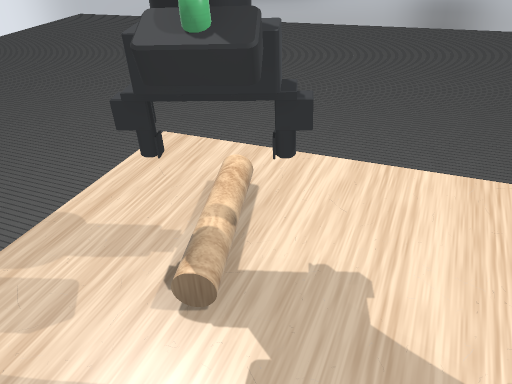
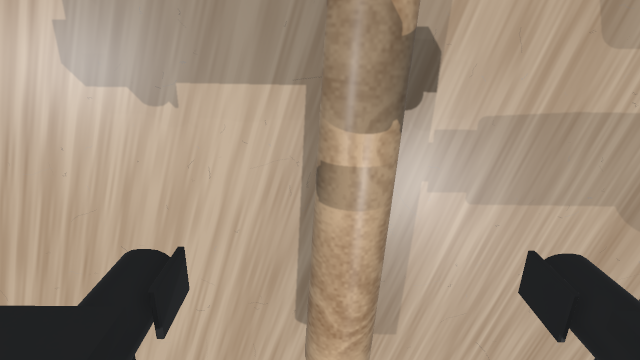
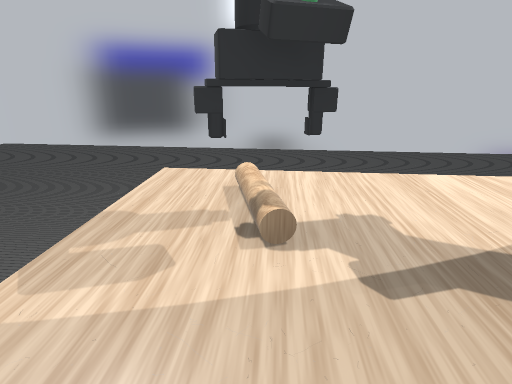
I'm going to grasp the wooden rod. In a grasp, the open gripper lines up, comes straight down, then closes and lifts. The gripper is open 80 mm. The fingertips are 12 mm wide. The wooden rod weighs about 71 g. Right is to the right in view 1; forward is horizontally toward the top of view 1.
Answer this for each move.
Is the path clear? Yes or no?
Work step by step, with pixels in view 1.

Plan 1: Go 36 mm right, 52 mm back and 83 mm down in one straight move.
Path of the gripper's tip: (217, 155) to (273, 291)
Height above the table: 77 mm to -6 mm
After 63 mm, a finger hits the wooden rod at (193, 240).
Answer: No
